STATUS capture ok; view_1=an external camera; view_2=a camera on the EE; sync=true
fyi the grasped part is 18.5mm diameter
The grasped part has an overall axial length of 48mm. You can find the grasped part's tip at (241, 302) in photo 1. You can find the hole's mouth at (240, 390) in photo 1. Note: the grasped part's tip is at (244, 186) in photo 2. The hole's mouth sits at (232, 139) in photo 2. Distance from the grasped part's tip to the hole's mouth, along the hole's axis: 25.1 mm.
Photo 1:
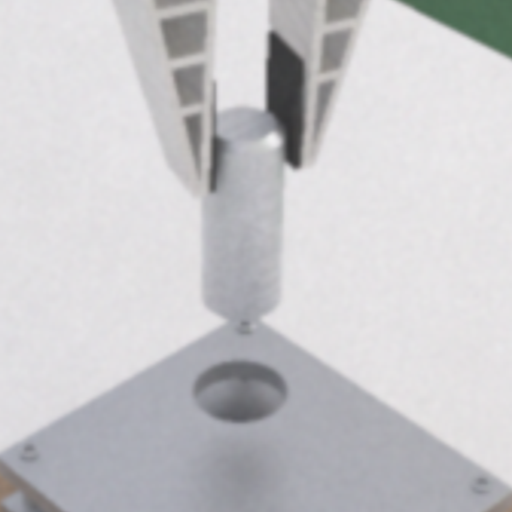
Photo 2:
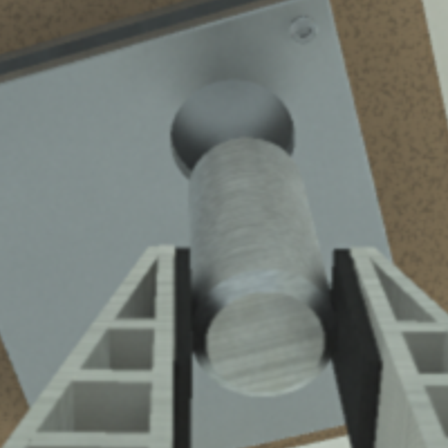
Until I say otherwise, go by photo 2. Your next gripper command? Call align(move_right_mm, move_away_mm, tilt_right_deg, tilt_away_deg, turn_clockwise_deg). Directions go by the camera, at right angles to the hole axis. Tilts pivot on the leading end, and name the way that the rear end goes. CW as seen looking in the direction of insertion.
align(-1.2, 1.4, 0, 0, 0)
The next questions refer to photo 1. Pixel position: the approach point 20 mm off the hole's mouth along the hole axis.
(240, 325)
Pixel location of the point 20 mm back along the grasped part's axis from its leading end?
(242, 231)
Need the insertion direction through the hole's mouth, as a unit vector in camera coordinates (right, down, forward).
[-0.05, 0.80, 0.60]
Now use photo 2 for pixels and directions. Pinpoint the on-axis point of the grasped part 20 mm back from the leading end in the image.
(252, 241)
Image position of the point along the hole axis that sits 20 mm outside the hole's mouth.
(237, 183)
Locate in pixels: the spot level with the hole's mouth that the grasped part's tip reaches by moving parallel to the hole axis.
(237, 131)
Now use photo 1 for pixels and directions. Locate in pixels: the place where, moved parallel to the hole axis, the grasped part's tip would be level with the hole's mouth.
(240, 385)
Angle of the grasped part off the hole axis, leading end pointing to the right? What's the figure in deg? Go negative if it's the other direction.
0
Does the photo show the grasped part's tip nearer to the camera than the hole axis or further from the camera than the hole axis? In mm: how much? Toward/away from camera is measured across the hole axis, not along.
1.8 mm further
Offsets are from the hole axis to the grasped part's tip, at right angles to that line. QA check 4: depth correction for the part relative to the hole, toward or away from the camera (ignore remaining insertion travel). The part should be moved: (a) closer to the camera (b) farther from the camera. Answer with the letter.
a
